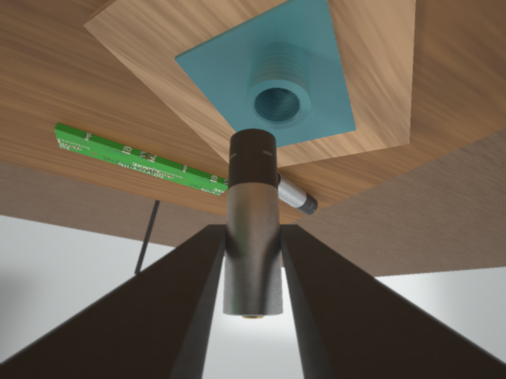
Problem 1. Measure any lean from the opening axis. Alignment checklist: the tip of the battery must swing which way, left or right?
right
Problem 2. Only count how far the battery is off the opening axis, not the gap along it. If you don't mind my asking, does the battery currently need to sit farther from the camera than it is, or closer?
closer
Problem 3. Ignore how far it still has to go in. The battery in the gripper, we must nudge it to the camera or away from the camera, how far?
To the camera, 4 mm.
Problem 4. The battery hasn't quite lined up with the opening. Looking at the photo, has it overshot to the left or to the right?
It has overshot to the left.
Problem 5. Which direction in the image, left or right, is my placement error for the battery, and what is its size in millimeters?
Left, 9 mm
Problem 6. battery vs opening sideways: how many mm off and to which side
9 mm, left
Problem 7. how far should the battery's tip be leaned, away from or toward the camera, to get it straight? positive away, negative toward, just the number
+4°
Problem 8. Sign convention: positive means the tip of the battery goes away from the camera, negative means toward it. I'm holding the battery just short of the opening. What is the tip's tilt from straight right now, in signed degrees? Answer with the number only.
-4
